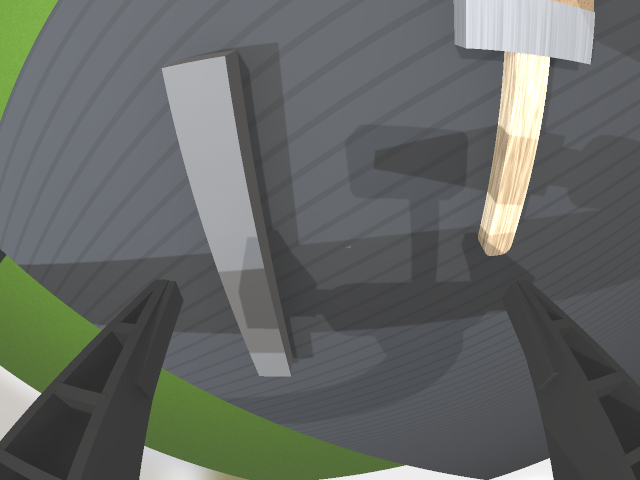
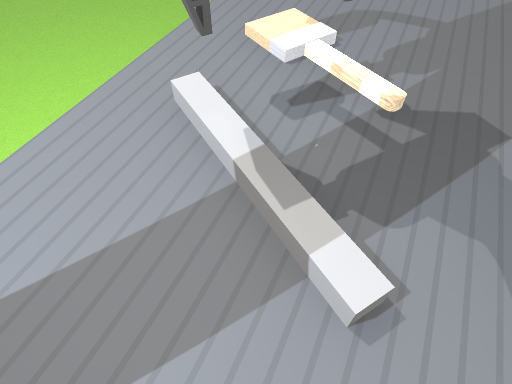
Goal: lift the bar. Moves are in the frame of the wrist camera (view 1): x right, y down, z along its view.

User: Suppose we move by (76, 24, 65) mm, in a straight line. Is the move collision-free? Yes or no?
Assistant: Yes

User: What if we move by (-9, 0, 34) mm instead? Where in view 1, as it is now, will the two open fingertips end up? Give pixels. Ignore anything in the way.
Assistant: (193, 277) and (443, 279)
